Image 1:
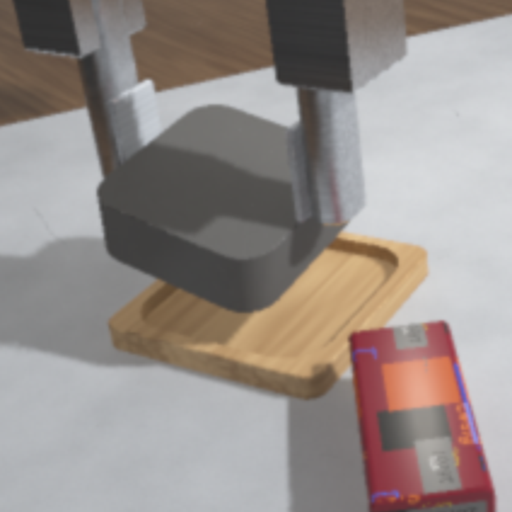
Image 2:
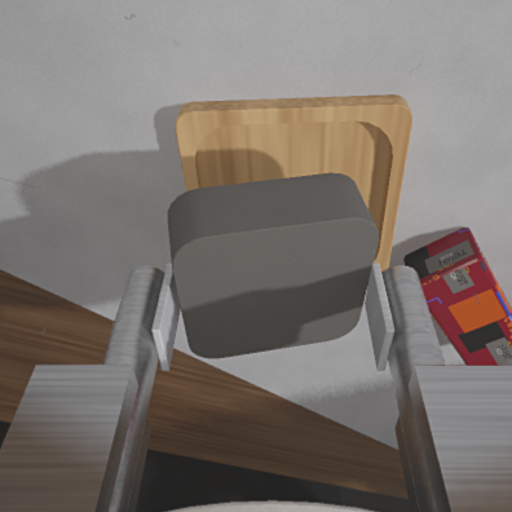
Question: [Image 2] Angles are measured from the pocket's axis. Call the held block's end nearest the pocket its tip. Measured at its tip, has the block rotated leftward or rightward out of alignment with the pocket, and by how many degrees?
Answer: Leftward, 11°
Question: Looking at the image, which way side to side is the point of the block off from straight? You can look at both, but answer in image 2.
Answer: Left
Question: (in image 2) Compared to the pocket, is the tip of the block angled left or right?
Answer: Left.
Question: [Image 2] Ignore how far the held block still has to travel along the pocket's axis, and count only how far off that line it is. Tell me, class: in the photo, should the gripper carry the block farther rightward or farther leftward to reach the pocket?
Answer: It should carry it farther rightward.
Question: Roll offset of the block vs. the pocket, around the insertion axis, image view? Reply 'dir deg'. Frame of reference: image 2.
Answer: cw 2
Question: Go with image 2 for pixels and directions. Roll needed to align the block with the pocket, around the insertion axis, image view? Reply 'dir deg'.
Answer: ccw 2
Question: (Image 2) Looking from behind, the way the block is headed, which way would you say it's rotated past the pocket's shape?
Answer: Clockwise.
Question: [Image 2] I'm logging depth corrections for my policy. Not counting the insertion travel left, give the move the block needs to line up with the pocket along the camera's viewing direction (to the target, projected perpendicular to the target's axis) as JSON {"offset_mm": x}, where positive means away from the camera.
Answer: {"offset_mm": -3}
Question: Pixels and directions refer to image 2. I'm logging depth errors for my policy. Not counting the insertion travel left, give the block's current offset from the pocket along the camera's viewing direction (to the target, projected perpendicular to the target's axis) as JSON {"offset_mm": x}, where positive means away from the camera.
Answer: {"offset_mm": 3}
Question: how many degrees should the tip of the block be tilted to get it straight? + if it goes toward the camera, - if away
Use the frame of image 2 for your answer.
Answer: -7°
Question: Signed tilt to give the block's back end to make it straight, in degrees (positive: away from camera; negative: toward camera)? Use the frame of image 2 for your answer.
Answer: -7°
